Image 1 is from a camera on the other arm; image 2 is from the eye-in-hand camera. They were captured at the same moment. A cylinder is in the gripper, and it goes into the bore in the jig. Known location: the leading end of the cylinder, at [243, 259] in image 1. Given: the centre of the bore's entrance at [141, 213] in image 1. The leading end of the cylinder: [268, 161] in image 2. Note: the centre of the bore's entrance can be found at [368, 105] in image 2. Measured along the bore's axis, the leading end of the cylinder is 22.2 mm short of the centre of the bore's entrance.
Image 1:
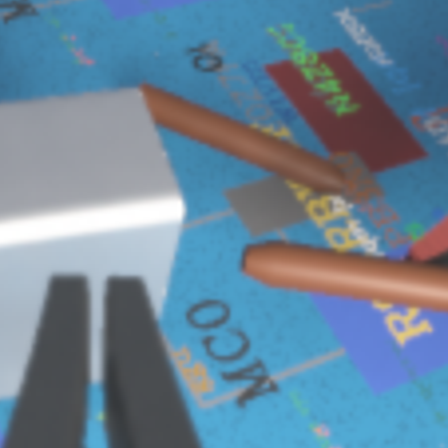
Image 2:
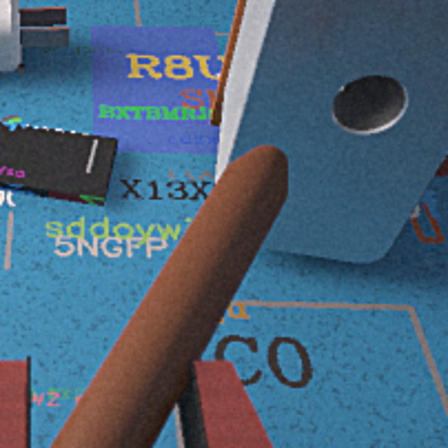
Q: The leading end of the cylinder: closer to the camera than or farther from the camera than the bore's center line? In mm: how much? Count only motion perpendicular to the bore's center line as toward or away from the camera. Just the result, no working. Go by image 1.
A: closer, 11.9 mm
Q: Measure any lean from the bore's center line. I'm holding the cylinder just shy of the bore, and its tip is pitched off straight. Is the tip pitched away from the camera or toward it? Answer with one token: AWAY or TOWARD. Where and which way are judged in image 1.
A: AWAY
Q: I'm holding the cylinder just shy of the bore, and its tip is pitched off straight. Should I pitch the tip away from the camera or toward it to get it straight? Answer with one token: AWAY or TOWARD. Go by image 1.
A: TOWARD
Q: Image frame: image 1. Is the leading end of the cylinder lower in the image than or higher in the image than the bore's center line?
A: lower
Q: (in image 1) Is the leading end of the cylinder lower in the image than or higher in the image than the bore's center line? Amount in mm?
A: lower, 15.4 mm
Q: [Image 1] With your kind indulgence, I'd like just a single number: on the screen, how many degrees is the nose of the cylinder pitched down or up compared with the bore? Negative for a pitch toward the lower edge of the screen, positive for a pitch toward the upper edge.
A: +15.9°
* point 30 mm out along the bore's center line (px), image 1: [246, 199]
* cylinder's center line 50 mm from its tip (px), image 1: [422, 285]
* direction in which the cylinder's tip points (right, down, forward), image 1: [-0.99, -0.13, -0.04]
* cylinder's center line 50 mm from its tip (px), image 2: [153, 359]
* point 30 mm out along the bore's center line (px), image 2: [379, 207]
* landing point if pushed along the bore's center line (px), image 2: [271, 91]
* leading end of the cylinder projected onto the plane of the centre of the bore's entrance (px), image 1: [162, 271]
